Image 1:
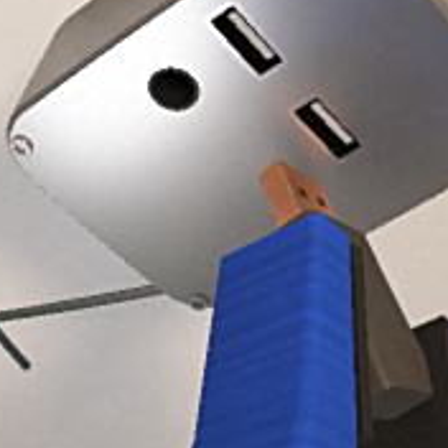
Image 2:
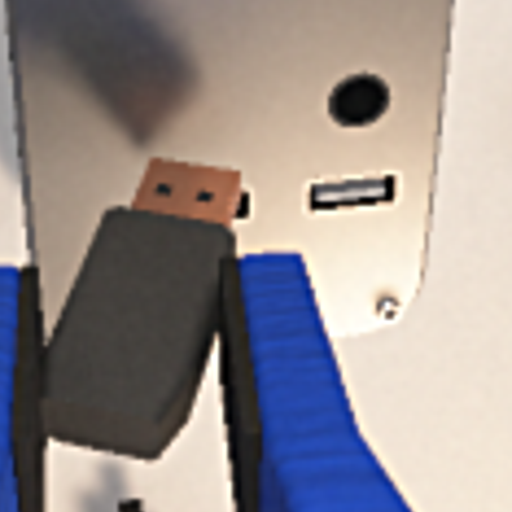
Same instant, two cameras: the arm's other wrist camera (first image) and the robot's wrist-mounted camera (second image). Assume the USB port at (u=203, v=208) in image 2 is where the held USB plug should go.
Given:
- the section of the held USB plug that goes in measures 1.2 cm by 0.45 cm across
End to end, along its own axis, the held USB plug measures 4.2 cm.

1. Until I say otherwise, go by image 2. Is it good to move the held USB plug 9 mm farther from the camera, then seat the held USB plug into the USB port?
Not yet. Swing the held USB plug's back end 25° right and 3° closer to the camera, pivoting on its tip. Then make that move, and guide it straight in.
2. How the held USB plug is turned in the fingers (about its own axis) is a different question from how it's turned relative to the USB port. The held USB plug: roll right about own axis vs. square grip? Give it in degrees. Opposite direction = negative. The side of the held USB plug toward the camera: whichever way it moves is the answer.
-2
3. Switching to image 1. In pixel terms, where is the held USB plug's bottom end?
(289, 178)
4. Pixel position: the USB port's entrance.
(327, 129)
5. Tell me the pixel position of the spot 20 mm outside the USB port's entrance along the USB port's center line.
(329, 211)
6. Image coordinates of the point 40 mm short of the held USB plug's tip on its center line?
(386, 394)
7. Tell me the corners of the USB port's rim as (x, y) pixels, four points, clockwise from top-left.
(292, 111), (316, 96), (362, 145), (338, 159)
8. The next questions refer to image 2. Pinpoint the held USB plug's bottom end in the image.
(196, 175)
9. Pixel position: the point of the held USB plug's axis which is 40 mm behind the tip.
(103, 419)
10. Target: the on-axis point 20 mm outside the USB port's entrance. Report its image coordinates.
(229, 306)
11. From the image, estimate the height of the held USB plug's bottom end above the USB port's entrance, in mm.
4 mm
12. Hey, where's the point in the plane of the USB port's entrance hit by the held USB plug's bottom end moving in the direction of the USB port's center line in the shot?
(191, 155)
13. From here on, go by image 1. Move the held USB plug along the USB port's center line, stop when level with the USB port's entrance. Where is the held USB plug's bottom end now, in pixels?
(290, 161)
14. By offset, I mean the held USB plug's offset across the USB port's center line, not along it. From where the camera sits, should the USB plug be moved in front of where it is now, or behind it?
in front
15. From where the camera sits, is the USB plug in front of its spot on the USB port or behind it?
behind
